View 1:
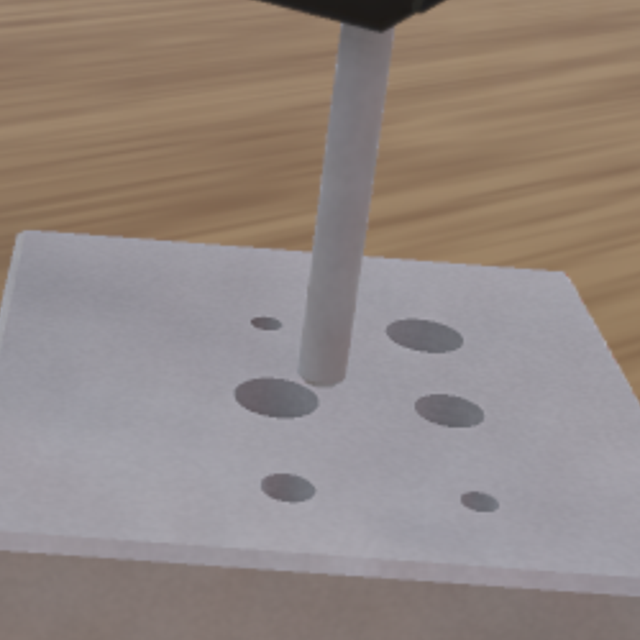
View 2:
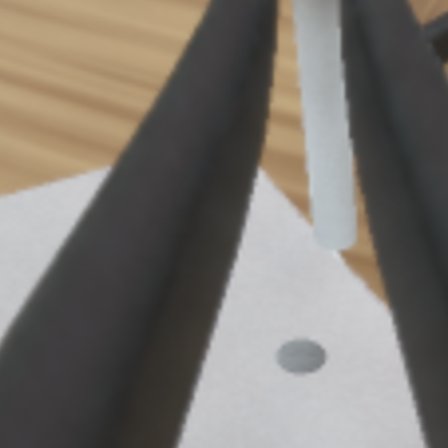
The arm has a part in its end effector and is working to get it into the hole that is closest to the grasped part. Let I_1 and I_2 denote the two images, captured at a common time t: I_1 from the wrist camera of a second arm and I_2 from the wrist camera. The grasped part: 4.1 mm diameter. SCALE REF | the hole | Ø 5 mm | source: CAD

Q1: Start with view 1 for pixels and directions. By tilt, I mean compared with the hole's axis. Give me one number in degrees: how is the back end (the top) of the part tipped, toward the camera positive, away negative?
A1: -5.1°
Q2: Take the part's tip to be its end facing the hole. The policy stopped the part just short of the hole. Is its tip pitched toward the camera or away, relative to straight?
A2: Its tip is pitched toward the camera.
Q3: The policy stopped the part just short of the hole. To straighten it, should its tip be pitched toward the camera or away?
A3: Its tip should be pitched away from the camera.
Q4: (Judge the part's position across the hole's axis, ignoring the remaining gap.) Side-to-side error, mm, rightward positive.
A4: 1.4 mm
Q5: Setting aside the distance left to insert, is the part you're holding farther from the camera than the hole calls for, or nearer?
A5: Nearer
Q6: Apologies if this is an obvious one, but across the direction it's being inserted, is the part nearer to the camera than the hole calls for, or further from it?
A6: nearer
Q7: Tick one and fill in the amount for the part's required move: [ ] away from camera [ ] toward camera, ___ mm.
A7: Away from camera, 3.9 mm
